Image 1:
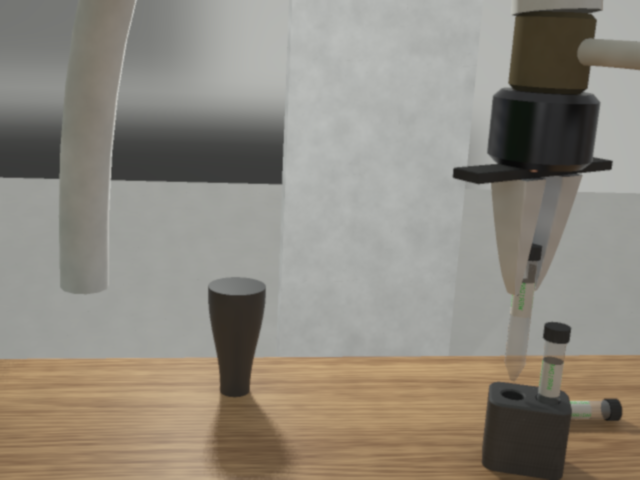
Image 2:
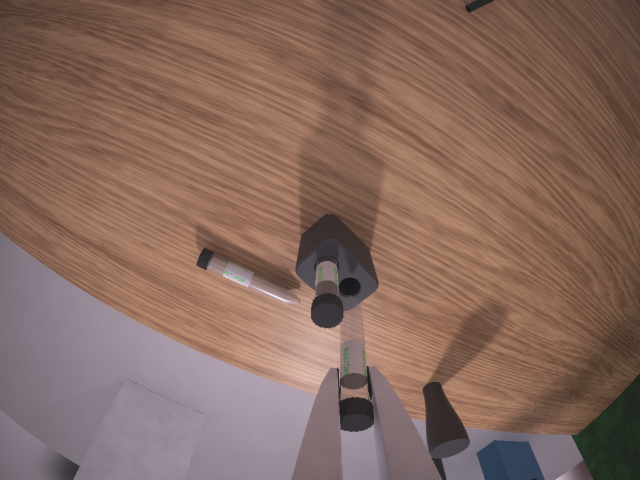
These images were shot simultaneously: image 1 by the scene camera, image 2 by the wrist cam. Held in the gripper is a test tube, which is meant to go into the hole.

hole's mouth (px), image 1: [513, 394]
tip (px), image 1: [512, 380]
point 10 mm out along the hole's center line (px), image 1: [514, 379]
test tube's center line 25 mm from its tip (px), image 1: [517, 341]
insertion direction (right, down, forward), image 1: [-0.05, 0.97, 0.25]
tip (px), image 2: [350, 297]
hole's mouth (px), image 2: [349, 287]
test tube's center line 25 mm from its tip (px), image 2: [351, 325]
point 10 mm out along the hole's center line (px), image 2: [350, 296]
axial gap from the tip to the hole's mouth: 9 mm
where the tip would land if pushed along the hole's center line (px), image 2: [349, 289]
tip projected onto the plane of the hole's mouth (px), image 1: [511, 393]
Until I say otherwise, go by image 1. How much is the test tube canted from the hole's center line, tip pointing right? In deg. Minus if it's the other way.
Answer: 0
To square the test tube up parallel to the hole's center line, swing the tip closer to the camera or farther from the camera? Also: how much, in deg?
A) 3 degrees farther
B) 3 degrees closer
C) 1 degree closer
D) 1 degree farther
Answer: A
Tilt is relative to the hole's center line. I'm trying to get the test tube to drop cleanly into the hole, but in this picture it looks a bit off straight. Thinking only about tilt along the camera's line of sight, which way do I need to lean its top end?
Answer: Toward the camera
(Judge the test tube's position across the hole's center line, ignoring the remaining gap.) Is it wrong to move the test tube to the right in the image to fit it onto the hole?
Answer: No
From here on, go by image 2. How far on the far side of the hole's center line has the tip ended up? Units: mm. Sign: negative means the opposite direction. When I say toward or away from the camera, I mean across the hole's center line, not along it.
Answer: +1
